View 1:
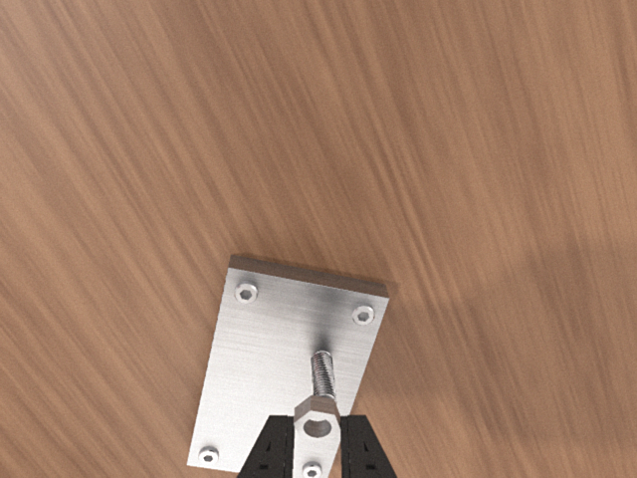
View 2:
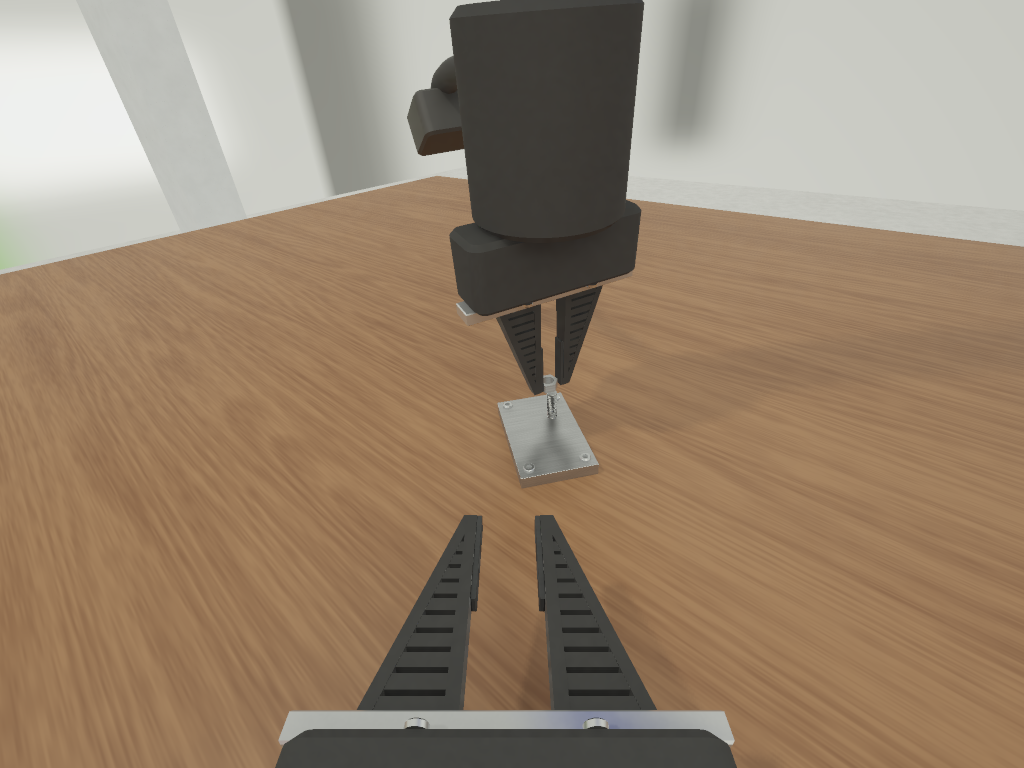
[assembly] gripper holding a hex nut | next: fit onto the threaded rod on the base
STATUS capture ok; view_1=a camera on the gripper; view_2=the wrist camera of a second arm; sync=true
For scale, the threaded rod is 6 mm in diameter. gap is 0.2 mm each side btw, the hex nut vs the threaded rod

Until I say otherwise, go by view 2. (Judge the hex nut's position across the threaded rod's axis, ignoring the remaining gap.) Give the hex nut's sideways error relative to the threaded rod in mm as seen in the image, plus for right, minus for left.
-2.1 mm
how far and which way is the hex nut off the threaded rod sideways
2.1 mm left
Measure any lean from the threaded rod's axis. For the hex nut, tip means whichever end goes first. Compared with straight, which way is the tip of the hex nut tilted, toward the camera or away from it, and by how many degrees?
Away from the camera, 4.7°
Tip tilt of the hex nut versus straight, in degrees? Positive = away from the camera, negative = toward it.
+4.7°
